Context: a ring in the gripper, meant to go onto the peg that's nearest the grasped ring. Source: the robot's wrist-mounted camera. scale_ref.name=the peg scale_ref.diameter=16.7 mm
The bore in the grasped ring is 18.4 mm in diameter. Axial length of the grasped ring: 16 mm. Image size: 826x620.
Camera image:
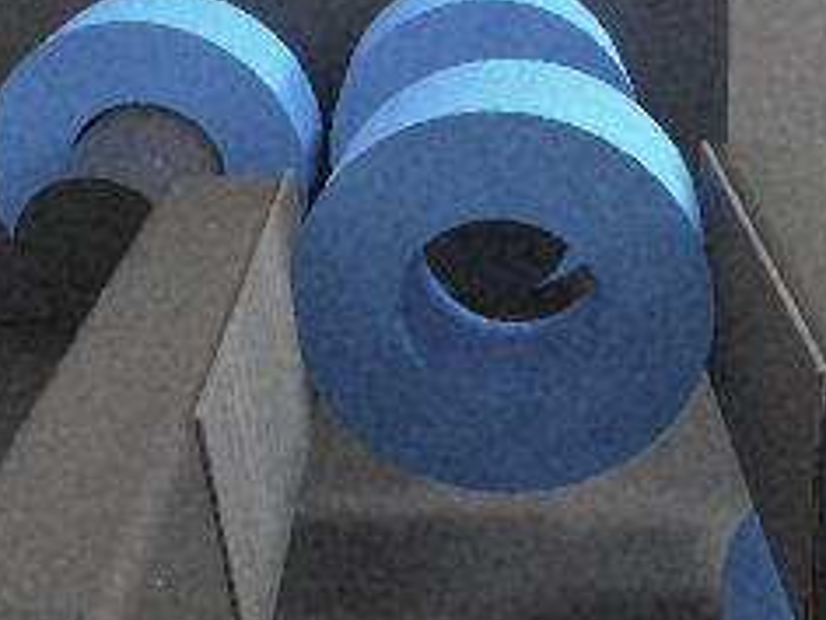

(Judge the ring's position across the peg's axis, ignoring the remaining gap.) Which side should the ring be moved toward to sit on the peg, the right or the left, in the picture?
left
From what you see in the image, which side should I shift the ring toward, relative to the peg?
The left
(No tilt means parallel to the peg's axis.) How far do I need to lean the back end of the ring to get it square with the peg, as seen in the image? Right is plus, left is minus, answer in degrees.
6°
